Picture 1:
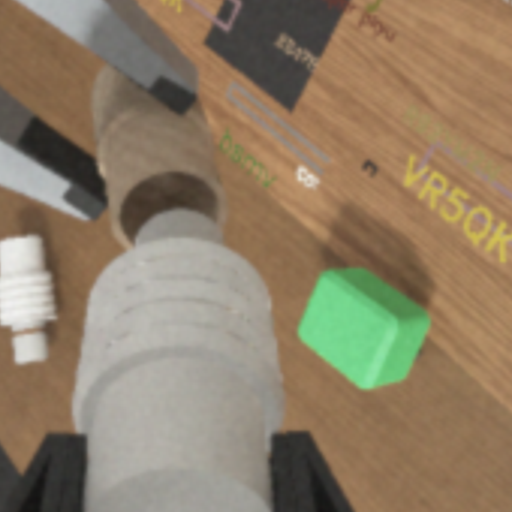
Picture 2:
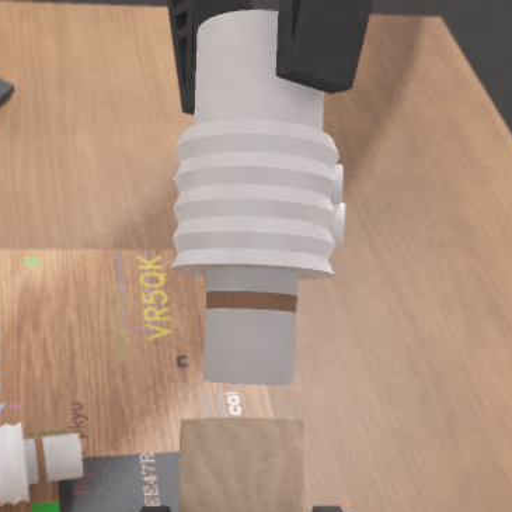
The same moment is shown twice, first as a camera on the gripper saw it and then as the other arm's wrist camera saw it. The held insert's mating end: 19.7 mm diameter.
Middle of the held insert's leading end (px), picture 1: [180, 246]
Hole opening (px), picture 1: [169, 214]
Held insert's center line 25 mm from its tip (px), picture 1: [179, 319]
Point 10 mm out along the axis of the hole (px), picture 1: [175, 240]
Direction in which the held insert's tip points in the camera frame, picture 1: [-0.03, -0.43, 0.90]
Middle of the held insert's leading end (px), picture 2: [248, 382]
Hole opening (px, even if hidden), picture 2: [241, 421]
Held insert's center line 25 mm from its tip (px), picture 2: [252, 267]
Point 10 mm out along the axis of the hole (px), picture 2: [242, 374]
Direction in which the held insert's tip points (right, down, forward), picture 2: [-0.04, 1.00, 0.04]
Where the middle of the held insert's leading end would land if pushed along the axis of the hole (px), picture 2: [248, 421]
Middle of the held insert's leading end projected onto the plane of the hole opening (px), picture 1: [175, 223]
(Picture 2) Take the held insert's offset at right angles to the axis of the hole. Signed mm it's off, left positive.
-1 mm
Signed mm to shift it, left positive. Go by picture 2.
1 mm
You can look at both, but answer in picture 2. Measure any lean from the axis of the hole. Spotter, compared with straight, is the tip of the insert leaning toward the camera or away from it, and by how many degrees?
Away from the camera, 9°
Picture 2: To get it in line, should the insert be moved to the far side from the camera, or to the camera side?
To the camera side, 3 mm.
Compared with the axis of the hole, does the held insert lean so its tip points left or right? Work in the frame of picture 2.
Left
